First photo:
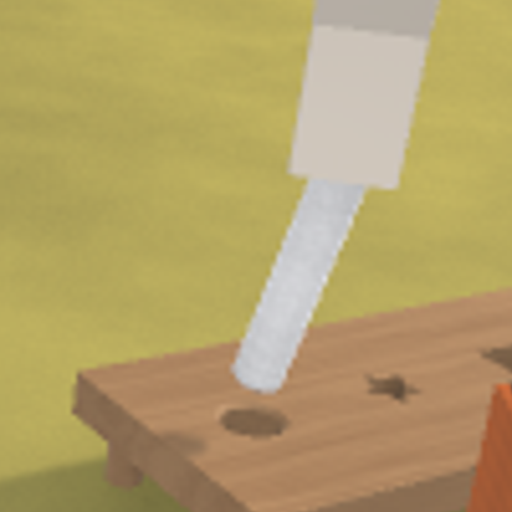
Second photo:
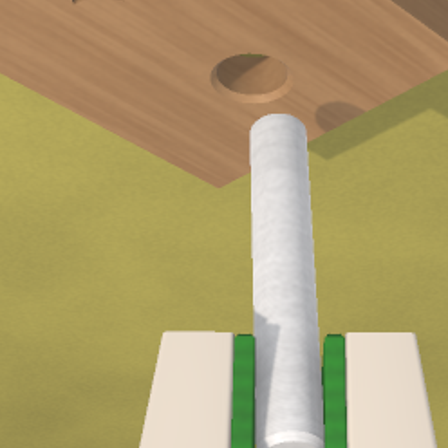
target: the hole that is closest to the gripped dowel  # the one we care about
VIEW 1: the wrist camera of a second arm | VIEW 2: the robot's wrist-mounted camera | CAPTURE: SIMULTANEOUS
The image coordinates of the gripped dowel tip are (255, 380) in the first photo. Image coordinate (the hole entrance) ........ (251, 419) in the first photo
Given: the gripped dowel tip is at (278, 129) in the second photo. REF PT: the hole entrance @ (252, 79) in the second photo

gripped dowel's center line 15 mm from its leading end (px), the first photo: (300, 271)
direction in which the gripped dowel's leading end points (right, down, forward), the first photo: [-0.25, 0.78, 0.58]
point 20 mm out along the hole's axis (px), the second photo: (247, 236)
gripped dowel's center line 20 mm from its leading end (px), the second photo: (283, 272)
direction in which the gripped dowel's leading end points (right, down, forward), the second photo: [-0.06, -0.70, 0.71]
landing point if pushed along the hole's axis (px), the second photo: (278, 80)
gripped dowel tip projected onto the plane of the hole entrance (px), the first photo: (246, 429)

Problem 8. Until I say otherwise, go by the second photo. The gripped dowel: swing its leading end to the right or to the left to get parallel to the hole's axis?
right

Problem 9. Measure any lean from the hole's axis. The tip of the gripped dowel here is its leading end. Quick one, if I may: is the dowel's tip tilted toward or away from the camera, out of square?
Away

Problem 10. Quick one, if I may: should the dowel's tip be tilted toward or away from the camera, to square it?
Toward
